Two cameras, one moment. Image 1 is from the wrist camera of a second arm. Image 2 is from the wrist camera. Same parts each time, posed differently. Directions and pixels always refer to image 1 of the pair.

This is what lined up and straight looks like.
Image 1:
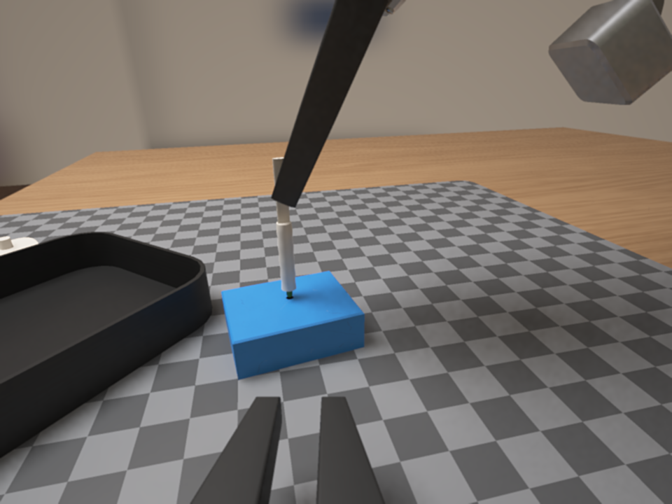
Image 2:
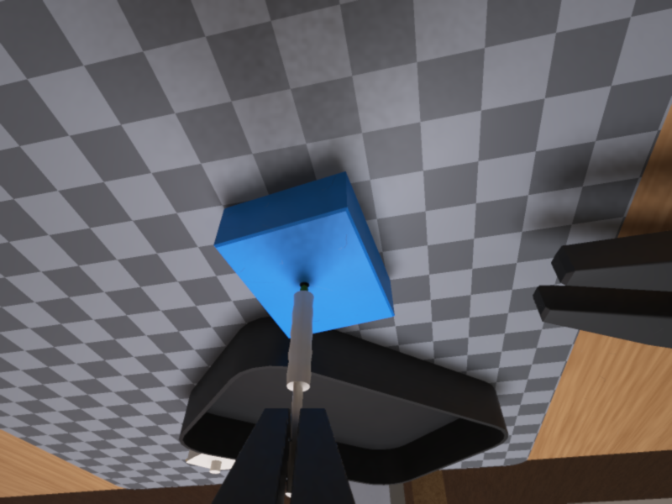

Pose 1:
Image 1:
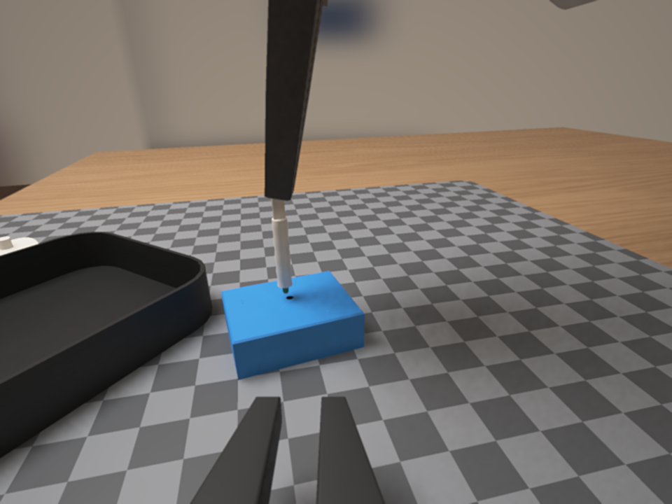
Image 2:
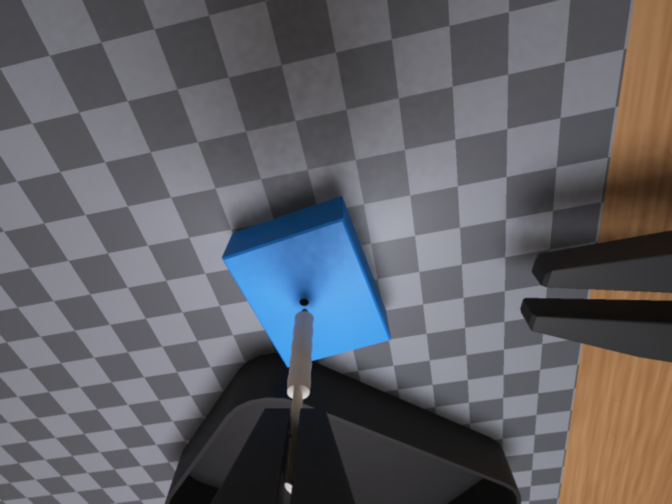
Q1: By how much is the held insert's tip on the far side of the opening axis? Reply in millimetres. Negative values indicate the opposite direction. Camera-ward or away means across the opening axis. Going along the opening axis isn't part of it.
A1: -0.2
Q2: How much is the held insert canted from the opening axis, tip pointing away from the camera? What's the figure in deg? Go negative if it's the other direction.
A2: 0
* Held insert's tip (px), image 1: (285, 292)
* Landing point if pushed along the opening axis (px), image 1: (286, 298)
